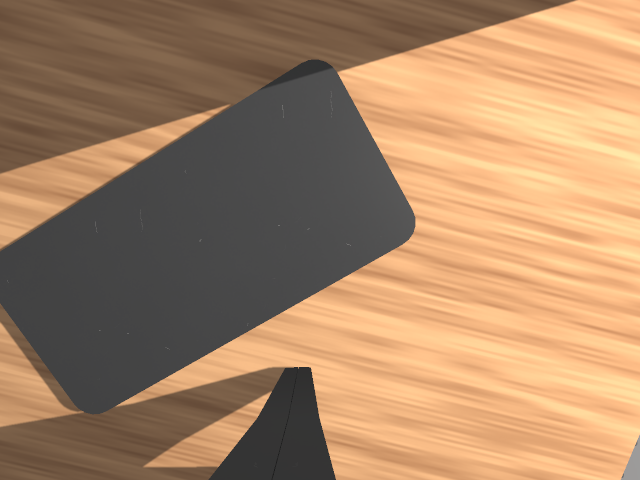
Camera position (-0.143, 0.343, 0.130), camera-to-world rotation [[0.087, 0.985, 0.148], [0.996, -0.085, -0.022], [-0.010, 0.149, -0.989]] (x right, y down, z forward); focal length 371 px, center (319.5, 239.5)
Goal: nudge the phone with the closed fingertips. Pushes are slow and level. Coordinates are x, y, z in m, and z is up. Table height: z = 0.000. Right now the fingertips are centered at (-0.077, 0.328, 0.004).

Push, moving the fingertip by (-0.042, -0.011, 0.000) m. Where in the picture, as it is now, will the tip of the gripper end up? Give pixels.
(256, 261)

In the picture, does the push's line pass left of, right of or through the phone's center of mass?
Right of it

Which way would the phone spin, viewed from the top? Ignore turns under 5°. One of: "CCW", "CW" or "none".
CCW

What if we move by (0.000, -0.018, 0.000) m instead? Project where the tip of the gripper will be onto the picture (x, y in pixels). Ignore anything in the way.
(249, 375)

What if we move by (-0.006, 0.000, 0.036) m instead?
(287, 418)

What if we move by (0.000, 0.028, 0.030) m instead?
(390, 418)

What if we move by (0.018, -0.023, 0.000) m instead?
(241, 421)
